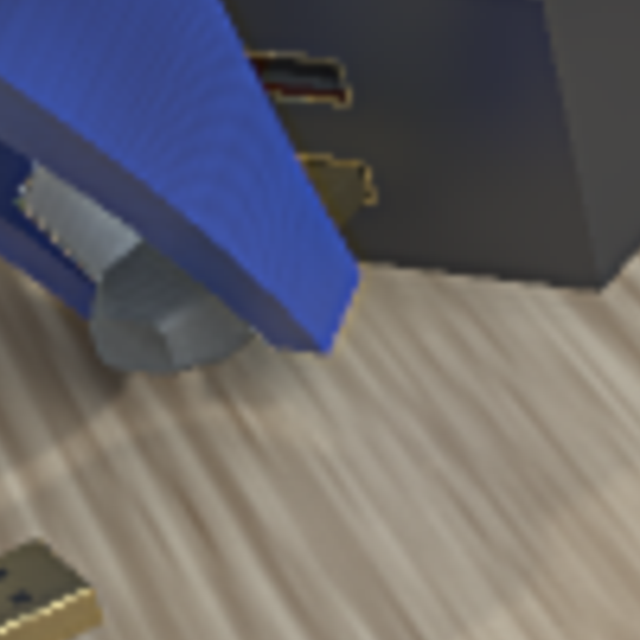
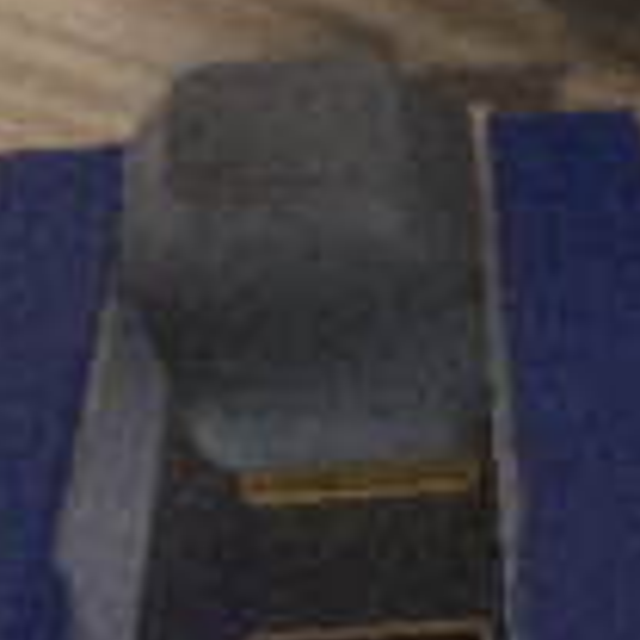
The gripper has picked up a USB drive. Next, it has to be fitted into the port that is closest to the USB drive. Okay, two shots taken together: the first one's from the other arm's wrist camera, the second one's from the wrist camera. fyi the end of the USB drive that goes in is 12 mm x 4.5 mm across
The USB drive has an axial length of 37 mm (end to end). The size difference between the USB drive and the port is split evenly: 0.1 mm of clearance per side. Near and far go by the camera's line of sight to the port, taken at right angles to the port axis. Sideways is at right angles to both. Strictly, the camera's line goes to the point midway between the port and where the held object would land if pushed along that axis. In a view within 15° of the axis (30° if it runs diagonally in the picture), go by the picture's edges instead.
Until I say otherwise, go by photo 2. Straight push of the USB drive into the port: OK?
Yes. It's lined up and straight, so guide it straight in.
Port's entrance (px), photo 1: [320, 178]
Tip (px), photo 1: [319, 178]
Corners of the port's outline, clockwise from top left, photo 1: [268, 154], [363, 165], [372, 202], [278, 190]
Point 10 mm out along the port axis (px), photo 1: [273, 220]
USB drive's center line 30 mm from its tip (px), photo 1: [169, 312]
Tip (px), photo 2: [360, 445]
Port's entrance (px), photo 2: [359, 445]
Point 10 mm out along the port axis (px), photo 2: [343, 381]
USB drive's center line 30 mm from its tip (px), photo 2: [302, 208]
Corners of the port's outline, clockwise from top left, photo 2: [249, 412], [466, 397], [471, 479], [250, 495]
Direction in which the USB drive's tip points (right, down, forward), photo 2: [0.03, 0.50, 0.86]
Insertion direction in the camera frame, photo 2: [0.03, 0.50, 0.86]
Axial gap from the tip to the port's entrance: 0.2 mm
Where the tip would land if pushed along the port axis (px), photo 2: [360, 446]
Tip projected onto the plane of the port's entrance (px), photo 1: [320, 178]
